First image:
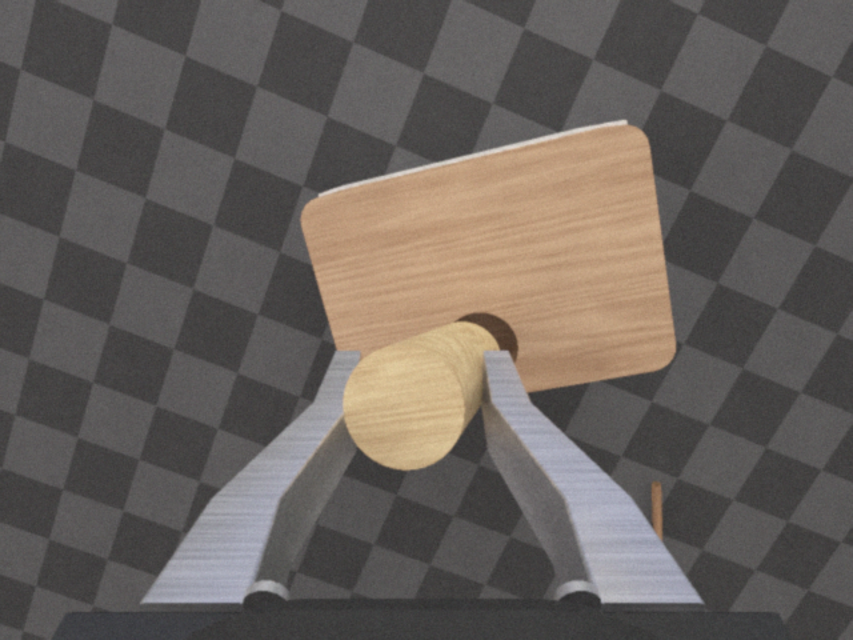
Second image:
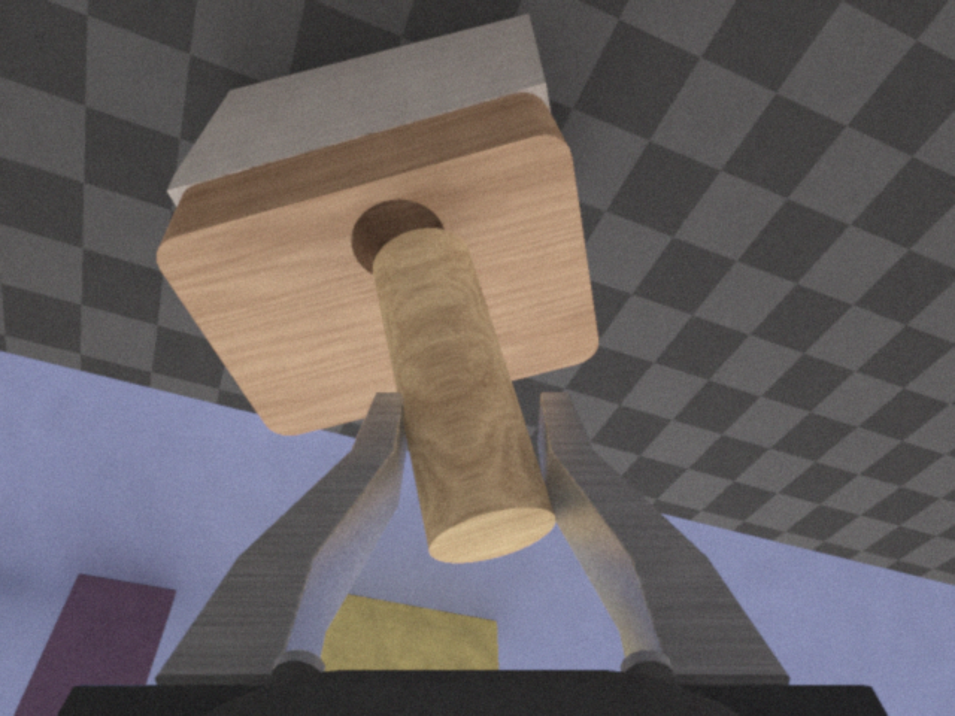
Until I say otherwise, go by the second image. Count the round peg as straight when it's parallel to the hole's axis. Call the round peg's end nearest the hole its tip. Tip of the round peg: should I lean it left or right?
Right.
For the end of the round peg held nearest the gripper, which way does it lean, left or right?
right
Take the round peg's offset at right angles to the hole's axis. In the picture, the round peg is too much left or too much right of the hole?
Too much right
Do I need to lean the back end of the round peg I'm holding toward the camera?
Yes.
